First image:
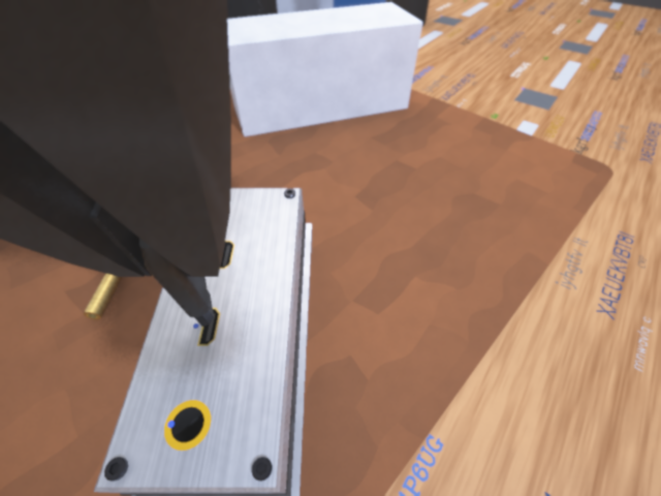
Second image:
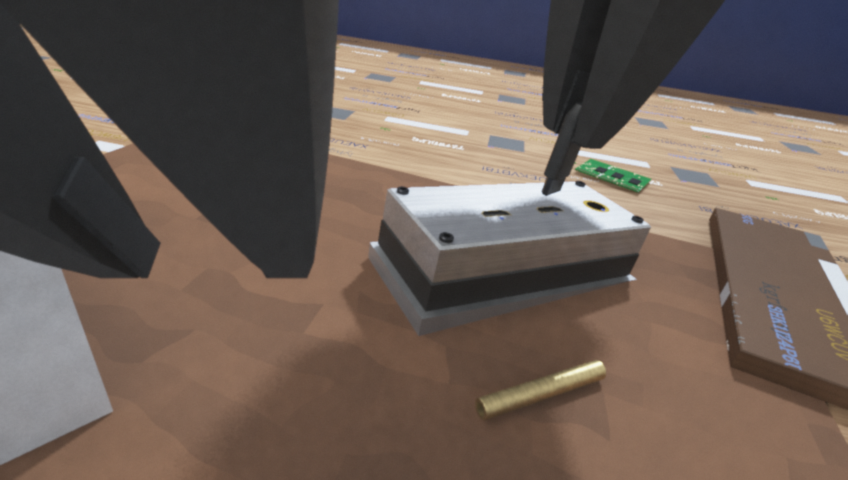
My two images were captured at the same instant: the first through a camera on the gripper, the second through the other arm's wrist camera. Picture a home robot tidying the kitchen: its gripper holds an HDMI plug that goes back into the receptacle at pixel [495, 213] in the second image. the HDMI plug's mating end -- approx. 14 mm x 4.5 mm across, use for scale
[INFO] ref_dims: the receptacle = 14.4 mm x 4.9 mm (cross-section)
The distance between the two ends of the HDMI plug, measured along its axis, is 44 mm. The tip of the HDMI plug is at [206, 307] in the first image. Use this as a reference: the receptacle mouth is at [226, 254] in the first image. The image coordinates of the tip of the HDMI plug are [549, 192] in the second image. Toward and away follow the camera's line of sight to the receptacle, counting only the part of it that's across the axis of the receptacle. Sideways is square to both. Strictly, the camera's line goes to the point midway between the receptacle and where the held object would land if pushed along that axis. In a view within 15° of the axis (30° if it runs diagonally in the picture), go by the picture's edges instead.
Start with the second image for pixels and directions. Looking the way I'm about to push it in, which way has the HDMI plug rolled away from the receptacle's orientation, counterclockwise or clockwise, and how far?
Counterclockwise, 19°.

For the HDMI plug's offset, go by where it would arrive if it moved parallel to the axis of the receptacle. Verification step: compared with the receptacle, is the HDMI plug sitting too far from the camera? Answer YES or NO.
YES

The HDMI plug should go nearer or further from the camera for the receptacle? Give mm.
Nearer, 21.7 mm.

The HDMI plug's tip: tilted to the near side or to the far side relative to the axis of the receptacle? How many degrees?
Far side, 1°

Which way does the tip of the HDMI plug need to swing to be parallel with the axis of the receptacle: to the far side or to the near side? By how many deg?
Near side, 1°
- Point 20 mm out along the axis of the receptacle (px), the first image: [213, 224]
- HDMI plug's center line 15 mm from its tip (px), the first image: [190, 287]
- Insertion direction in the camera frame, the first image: [0.00, 0.60, 0.80]
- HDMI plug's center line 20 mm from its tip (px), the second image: [564, 154]
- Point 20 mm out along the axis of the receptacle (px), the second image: [506, 173]
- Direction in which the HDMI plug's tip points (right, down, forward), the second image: [-0.21, 0.83, 0.51]
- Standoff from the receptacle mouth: 9.4 mm
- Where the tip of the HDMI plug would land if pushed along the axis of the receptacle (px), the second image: [543, 209]
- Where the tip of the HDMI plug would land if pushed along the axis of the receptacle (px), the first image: [213, 318]
